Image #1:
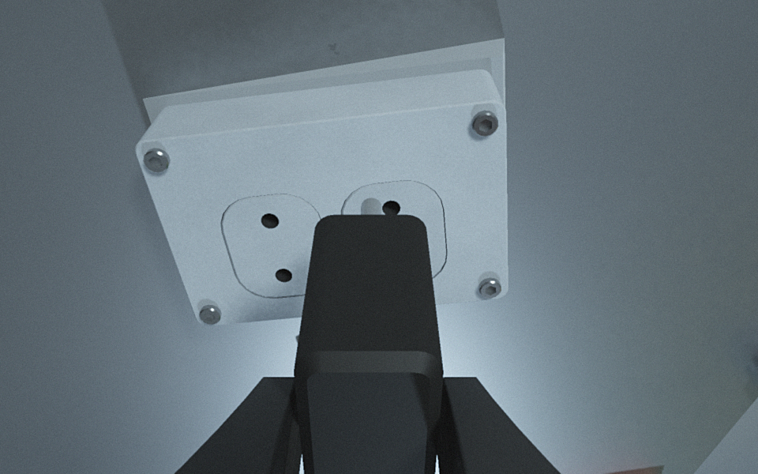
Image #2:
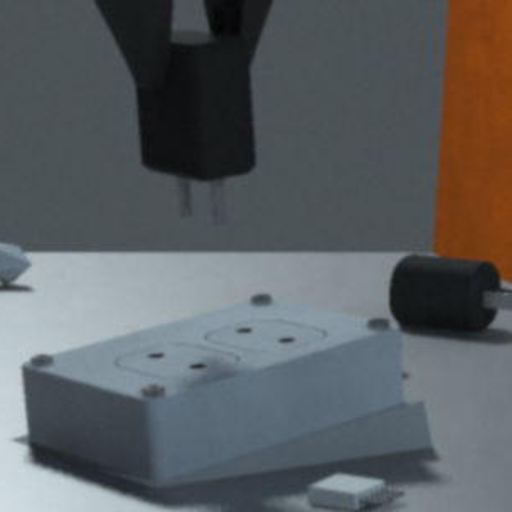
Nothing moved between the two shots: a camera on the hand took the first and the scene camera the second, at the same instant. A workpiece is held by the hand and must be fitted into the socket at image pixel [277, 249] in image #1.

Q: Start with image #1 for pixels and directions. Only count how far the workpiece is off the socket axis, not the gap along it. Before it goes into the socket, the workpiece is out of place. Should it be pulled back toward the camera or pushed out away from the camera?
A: Pushed out

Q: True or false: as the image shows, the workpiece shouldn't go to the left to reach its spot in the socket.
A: False

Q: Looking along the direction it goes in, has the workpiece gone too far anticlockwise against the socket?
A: No

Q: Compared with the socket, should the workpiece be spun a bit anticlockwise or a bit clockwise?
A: anticlockwise
